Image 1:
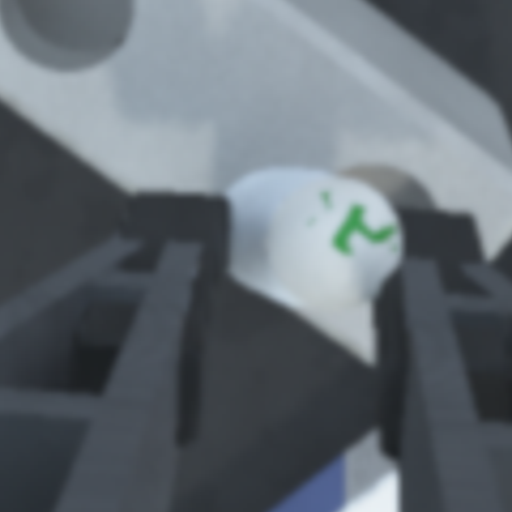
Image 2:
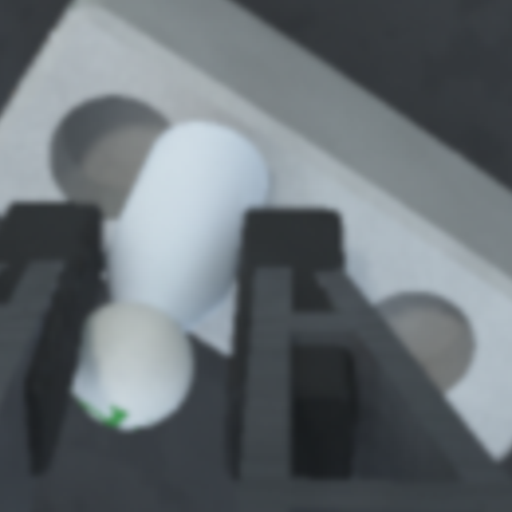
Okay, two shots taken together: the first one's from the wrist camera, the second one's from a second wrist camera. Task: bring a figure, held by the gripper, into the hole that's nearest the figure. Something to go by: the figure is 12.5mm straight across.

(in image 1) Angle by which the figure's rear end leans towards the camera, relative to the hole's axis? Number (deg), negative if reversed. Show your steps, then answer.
Leading end at (273, 230)
30 mm back along its center line: (339, 245)
If it were straight, that would be at (259, 350)
The difference has a component of 98.8 px nearer to the camera
At about 11.16 px/mm, that's 98.8 / 11.16 = 8.9 mm
Its rear end leans asin(8.9 / 30) = 17° that way, so its leading end points further from the camera
So: 17
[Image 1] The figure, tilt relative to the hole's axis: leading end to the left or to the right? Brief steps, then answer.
Leading end at (273, 230)
30 mm back along its center line: (339, 245)
If it were straight, that would be at (259, 350)
The difference has a component of 76.9 px to the right
At about 12.05 px/mm, that's 76.9 / 12.05 = 6.4 mm
Its rear end leans asin(6.4 / 30) = 12° that way, so its leading end points to the left
So: left
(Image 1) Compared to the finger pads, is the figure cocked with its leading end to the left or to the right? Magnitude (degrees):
12° left
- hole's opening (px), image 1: (372, 229)
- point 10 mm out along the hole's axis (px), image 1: (374, 263)
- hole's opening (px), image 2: (115, 159)
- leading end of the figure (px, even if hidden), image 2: (210, 168)
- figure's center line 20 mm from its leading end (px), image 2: (155, 301)
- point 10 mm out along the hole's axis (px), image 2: (103, 195)
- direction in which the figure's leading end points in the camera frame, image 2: [0.22, -0.71, 0.67]
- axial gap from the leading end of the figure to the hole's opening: 2.2 mm
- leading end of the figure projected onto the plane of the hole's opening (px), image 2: (211, 160)
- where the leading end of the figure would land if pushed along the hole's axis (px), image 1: (274, 223)
